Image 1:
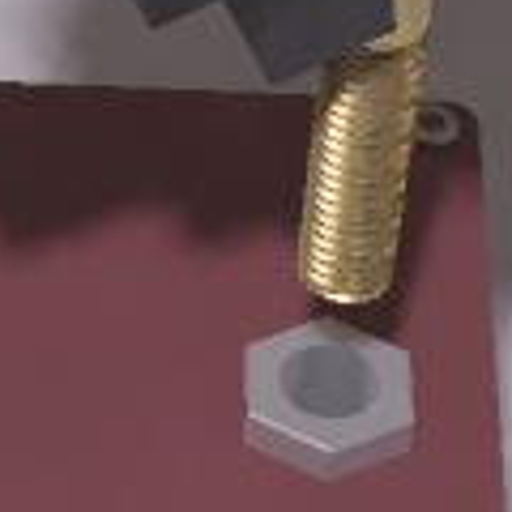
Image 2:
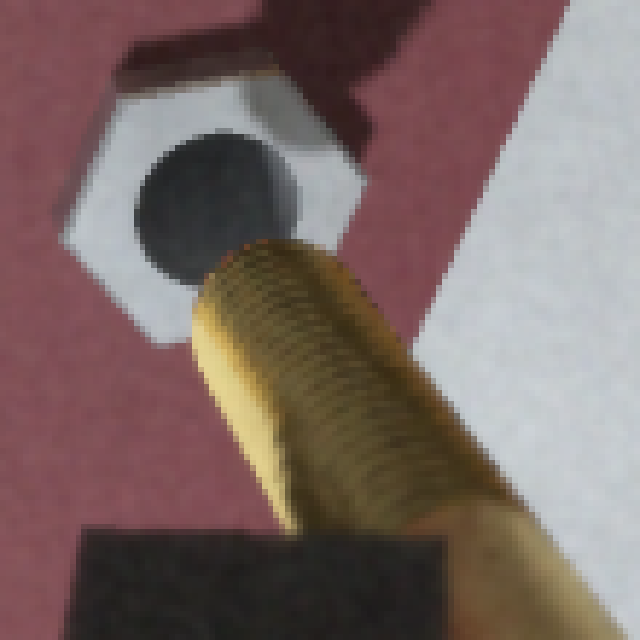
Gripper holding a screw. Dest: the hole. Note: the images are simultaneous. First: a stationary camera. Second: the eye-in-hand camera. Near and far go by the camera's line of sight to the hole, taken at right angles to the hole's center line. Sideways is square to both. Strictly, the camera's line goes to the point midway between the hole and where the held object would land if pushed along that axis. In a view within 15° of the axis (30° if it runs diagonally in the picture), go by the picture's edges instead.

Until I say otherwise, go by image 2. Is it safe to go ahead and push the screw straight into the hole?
Yes. It's lined up and straight, so push it straight in.
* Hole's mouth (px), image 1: (329, 381)
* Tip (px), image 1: (344, 272)
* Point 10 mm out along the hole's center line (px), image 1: (338, 313)
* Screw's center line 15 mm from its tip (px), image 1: (359, 160)
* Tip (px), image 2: (274, 317)
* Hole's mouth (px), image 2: (218, 211)
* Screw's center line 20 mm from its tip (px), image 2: (373, 472)
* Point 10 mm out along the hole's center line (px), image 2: (251, 274)
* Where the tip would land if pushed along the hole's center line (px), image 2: (218, 211)
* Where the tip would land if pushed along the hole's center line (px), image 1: (329, 381)
